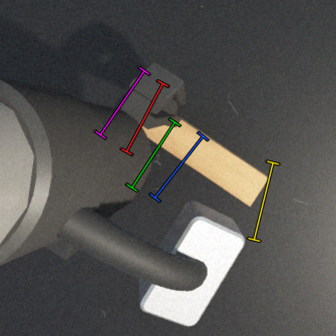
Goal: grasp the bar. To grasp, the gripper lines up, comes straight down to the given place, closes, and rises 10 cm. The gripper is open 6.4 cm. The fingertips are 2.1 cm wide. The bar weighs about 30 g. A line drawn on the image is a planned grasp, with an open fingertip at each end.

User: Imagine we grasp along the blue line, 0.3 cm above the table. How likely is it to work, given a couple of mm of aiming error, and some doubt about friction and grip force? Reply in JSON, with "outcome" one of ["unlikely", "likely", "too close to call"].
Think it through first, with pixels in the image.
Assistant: Open fingertips: (154, 197) and (202, 136)
Way in: a finger hits the bar at (190, 128).
Answer: {"outcome": "unlikely"}
